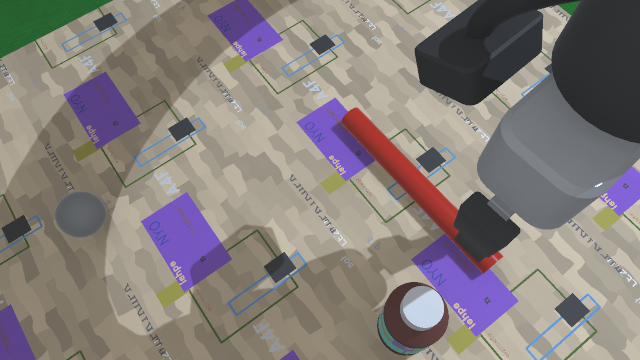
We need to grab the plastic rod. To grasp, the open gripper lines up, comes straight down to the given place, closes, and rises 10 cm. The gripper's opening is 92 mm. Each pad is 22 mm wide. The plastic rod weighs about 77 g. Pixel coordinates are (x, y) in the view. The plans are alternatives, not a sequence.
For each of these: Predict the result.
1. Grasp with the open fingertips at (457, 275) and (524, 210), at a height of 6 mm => It's held firmly, and lifts cleanly.
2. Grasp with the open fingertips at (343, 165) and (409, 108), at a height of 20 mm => It slips out of the fingers as they lift.
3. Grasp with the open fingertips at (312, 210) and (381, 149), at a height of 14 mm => A finger hits the plastic rod on the way in.
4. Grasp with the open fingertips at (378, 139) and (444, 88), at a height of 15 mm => A finger hits the plastic rod on the way in.
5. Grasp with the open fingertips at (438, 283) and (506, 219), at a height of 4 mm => A finger hits the bottle on the way in.
